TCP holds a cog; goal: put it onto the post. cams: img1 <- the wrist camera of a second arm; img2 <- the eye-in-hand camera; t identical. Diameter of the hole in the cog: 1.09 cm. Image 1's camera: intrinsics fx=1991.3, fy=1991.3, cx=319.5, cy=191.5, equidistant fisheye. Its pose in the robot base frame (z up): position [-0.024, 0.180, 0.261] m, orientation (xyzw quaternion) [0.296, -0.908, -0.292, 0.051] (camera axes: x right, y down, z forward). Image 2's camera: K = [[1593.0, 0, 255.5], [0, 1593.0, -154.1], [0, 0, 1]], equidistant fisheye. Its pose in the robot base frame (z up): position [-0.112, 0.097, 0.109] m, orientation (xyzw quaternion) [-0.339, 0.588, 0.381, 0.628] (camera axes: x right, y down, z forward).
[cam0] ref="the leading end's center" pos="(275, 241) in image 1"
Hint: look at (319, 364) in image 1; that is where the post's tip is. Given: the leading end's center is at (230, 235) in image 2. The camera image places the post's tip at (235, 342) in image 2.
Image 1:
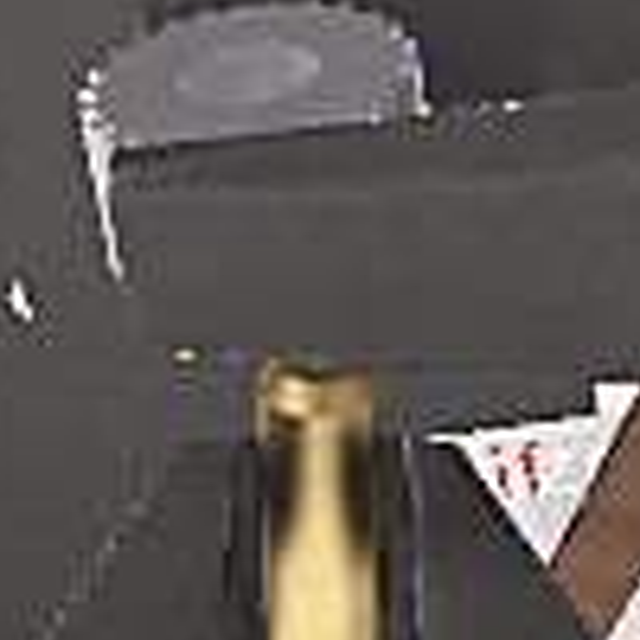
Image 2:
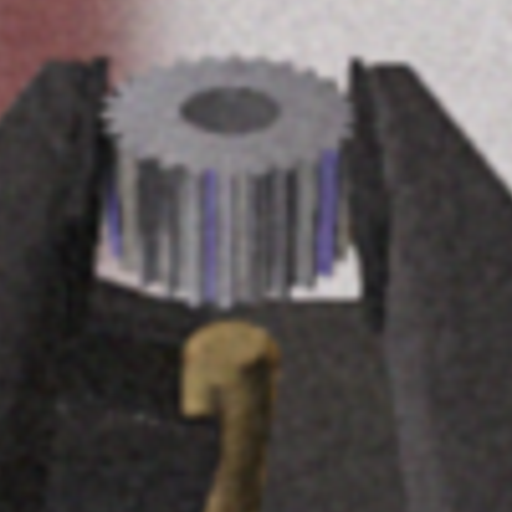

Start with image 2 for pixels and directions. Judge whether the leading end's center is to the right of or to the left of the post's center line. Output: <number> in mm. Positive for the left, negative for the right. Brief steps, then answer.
Leading end at (230, 235), post at (235, 342)
Gap along the axis ≈ 13.0 mm
Pushed straight on, it lands at (222, 319)
Its miss has a component of 14.8 px to the left
Scale that way ≈ 8.75 px/mm
Offset = 14.8 / 8.75 = 1.7 mm
So: 1.7
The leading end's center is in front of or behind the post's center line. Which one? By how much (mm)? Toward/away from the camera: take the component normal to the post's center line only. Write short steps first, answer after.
Image 2: leading end at (230, 235), post at (235, 342)
Image 1: leading end at (275, 241), post at (319, 364)
Let g be the gap along the axis, d the offset away from image 2's camera, and s the offset to the right in image 2
s ≈ -1.7 mm
In image 2 it looks 11.8 mm out along the axis: 0.72 g + 0.69 d = 11.8
In image 1 it looks -3.7 mm across the axis (right is positive): -1.0 d + 0.07 s = -3.7
Solving: g = 13.0 mm, d = 3.6 mm
So: Behind, 3.6 mm
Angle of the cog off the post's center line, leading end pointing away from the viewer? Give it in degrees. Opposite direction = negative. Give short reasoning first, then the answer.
Leading end at (230, 235)
10 mm back along its center line: (230, 158)
If it were straight, that would be at (236, 164)
The difference has a component of 6.8 px away from the viewer
At about 5.65 px/mm, that's 6.8 / 5.65 = 1.2 mm
Its tail end leans asin(1.2 / 10) = 7° that way, so its leading end points toward the viewer
So: -7
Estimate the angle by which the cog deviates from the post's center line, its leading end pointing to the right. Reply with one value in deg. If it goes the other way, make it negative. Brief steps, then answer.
Leading end at (230, 235)
10 mm back along its center line: (230, 158)
If it were straight, that would be at (236, 164)
The difference has a component of 6.7 px to the left
At about 9.33 px/mm, that's 6.7 / 9.33 = 0.7 mm
Its tail end leans asin(0.7 / 10) = 4° that way, so its leading end points to the right
So: 4
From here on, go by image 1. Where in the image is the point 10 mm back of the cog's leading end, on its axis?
(258, 137)
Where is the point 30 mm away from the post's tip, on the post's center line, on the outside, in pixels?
(318, 46)
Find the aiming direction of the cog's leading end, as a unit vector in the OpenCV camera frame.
[0.13, 0.86, 0.50]
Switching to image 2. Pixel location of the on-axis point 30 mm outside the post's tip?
(255, 133)
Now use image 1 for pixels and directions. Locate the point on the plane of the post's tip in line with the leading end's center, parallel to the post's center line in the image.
(277, 373)
